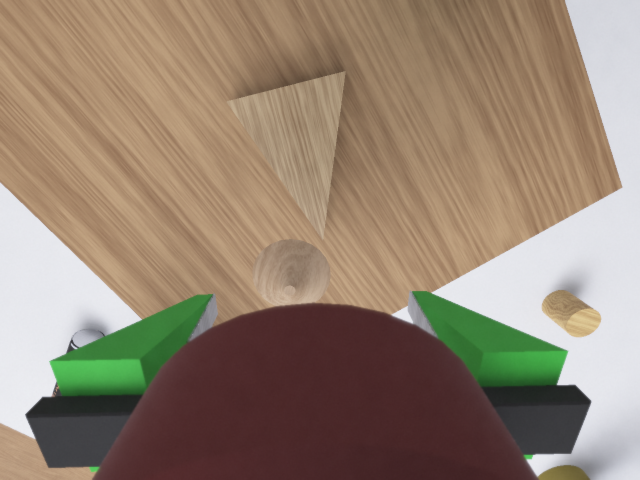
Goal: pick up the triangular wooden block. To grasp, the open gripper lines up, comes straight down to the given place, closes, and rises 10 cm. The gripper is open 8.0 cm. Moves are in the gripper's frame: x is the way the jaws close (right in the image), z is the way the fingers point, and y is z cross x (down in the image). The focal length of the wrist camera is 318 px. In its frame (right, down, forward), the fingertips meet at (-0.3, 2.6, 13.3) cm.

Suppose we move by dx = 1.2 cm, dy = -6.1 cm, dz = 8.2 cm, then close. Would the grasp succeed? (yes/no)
no

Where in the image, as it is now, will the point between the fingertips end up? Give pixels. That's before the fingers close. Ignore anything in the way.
(331, 138)

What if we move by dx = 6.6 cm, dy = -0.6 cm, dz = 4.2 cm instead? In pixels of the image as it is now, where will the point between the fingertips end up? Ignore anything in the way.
(435, 248)

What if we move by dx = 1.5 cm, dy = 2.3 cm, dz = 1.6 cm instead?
(344, 324)
